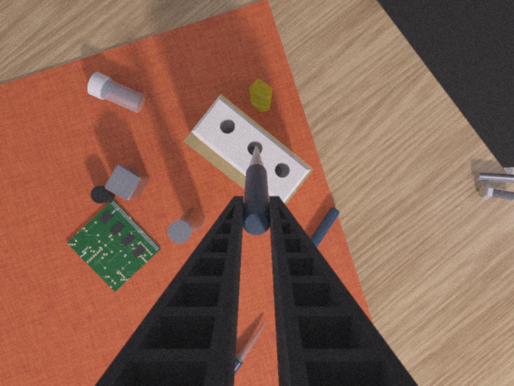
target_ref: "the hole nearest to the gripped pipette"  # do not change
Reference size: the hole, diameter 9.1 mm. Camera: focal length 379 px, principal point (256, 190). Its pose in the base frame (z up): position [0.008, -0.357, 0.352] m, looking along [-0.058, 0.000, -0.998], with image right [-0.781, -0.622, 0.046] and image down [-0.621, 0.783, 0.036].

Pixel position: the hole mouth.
(255, 148)
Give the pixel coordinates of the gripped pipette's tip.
(256, 147)
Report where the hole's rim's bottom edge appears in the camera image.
(255, 155)
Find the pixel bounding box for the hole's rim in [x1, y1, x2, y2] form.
[247, 140, 262, 155]
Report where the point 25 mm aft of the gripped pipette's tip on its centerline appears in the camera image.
(256, 161)
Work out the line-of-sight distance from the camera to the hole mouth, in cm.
22.9 cm
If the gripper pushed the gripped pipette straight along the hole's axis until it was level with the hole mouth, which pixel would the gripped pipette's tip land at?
(255, 149)
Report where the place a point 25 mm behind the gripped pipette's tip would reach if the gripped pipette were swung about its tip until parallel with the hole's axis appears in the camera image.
(258, 143)
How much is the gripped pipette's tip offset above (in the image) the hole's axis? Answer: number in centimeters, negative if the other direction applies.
-0.1
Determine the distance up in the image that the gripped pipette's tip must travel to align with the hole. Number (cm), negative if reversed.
0.1
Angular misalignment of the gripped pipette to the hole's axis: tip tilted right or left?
right
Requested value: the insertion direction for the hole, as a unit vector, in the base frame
[0.00, 0.00, -1.00]
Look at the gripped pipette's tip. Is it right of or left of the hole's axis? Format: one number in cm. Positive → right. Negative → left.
0.0
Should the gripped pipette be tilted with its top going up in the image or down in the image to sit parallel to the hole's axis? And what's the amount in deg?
20° up
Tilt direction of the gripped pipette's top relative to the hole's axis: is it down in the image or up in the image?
down
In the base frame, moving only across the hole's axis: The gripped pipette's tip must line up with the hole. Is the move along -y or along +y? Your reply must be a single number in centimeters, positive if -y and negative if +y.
0.0
